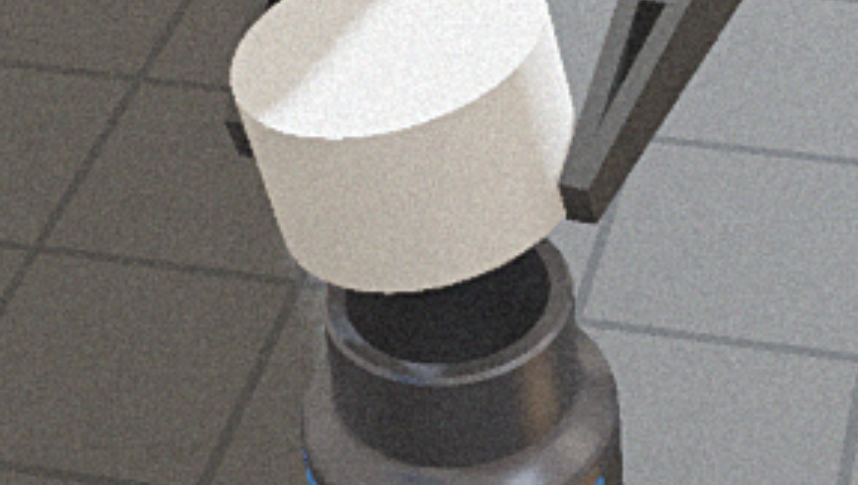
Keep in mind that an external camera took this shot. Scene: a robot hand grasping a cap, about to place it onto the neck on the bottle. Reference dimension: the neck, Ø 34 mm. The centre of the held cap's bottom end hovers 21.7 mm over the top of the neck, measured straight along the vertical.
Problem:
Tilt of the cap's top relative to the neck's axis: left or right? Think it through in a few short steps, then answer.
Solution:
Lower end at (433, 190)
20 mm back along its center line: (395, 64)
If it were straight, that would be at (420, 67)
The difference has a component of 25.0 px left
At about 8.13 px/mm, that's 25.0 / 8.13 = 3.1 mm
Its top leans asin(3.1 / 20) = 9° that way, so its lower end points right
So: Left
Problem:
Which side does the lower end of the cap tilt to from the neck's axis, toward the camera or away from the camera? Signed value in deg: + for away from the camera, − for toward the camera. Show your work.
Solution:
If it were straight, the cap would be seen about 49° from end-on
It's seen about 54° from end-on
Its top leans 54 - 49 = 5° away from the camera, so its lower end points toward the camera
So: -5
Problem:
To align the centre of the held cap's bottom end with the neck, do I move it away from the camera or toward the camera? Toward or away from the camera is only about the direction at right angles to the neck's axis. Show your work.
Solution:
Lower end at (433, 190), neck at (447, 290)
Gap along the axis ≈ 21.7 mm
Pushed straight on, it lands at (446, 313)
Its miss has a component of 22.7 px toward the camera
Scale that way ≈ 5.17 px/mm
Offset = 22.7 / 5.17 = 4.4 mm
So: Away
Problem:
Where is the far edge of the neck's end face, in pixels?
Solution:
(439, 211)
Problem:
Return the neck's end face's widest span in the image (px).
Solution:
242 px
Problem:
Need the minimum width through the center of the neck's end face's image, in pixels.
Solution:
166 px
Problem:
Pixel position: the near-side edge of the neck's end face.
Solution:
(456, 377)
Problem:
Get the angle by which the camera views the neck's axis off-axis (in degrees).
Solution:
47°
